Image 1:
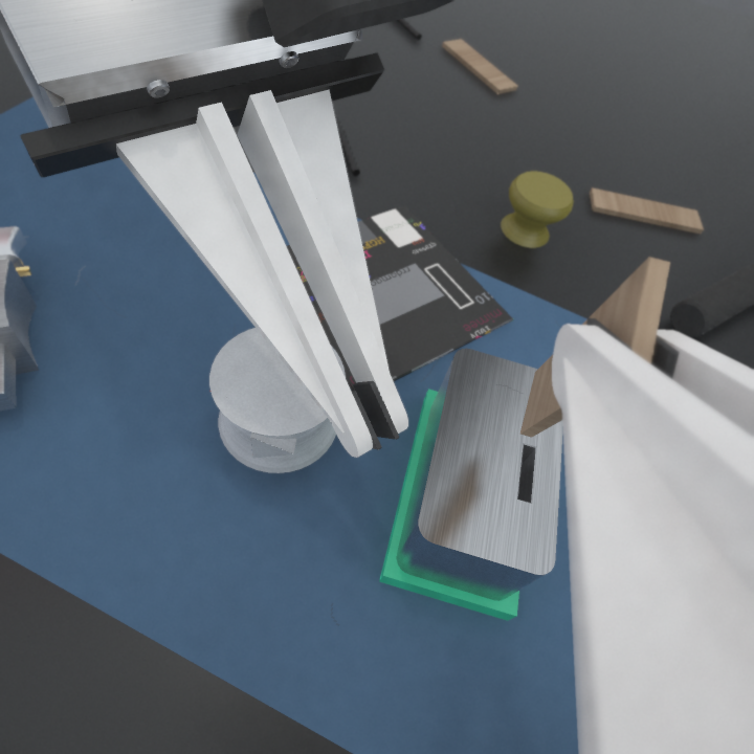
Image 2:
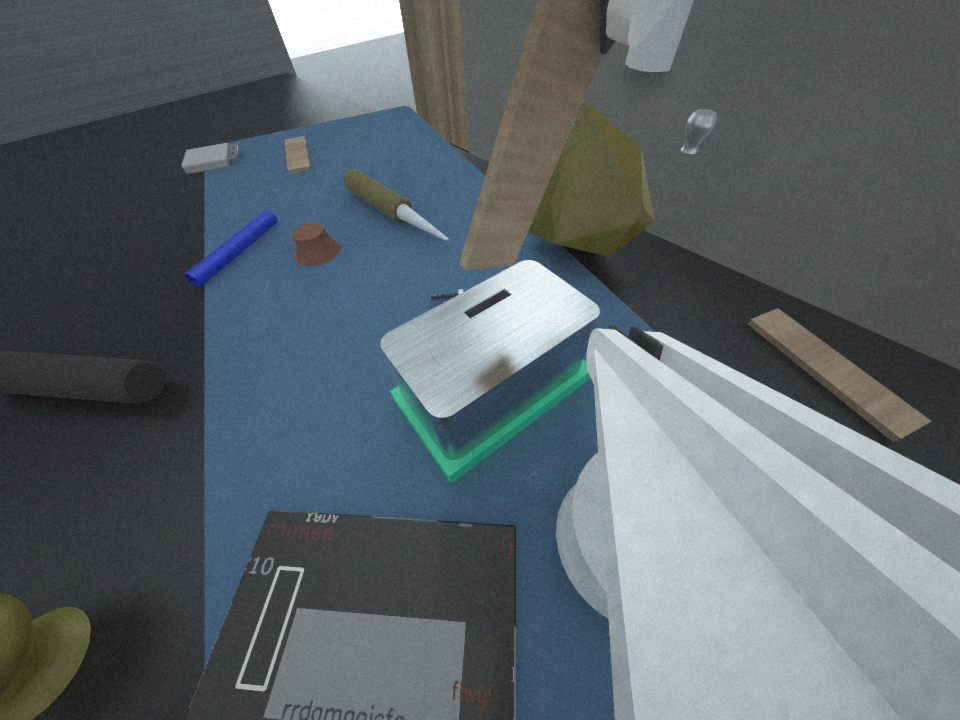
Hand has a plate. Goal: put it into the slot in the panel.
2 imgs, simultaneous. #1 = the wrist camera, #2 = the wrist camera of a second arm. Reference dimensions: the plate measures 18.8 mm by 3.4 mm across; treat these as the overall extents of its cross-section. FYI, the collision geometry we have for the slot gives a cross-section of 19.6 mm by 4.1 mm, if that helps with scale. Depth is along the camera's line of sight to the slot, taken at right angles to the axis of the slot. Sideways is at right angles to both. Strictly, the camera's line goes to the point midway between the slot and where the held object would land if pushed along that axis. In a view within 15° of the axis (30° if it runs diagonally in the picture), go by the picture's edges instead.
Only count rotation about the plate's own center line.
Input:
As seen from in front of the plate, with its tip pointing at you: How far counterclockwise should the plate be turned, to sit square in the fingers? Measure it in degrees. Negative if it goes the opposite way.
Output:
-13
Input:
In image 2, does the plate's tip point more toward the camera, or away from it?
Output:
Away
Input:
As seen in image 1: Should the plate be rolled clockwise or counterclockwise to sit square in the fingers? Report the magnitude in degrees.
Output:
Counterclockwise, 13°
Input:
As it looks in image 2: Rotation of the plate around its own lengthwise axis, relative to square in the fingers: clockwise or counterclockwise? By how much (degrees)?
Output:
Clockwise, 13°
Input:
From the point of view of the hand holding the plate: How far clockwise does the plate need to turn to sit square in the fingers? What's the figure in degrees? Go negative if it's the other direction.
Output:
-13
